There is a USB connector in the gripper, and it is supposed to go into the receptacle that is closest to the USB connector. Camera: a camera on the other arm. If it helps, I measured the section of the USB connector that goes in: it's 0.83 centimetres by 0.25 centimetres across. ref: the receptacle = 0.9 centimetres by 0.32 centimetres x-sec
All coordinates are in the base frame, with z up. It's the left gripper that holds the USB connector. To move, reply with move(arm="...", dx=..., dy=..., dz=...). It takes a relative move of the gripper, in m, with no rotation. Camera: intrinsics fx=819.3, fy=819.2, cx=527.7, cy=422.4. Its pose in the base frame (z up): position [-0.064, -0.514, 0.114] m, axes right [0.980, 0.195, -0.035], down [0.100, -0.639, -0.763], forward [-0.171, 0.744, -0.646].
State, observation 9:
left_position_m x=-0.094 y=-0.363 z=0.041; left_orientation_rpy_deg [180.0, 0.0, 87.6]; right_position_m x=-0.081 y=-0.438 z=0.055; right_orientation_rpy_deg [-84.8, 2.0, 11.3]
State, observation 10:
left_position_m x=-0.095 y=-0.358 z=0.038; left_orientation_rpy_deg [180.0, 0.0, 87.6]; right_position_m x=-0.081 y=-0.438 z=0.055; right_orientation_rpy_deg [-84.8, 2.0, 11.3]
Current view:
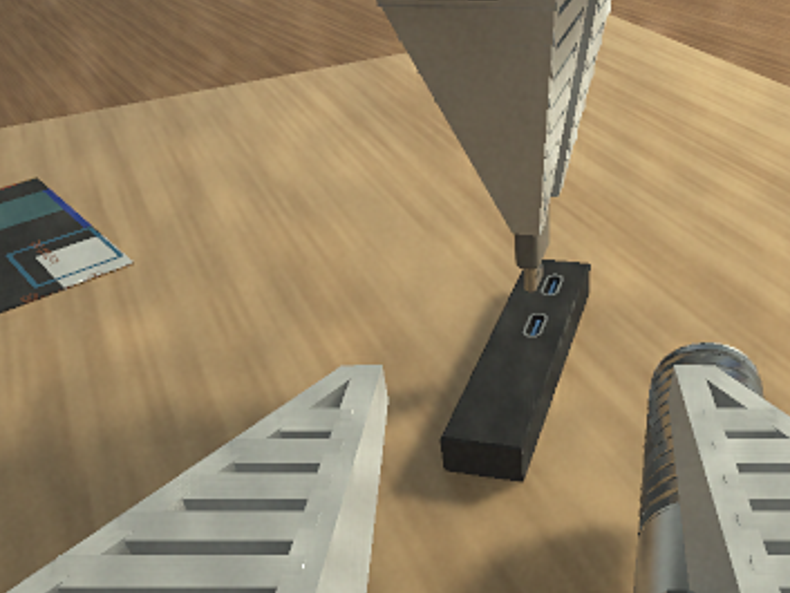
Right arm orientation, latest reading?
[-84.8, 2.0, 11.3]
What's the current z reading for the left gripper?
0.038 m
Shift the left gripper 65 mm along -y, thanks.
move(arm="left", dx=0.000, dy=-0.065, dz=0.000)
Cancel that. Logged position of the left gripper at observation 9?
x=-0.094 y=-0.363 z=0.041
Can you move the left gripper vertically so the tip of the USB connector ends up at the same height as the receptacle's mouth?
move(arm="left", dx=0.000, dy=0.000, dz=-0.011)
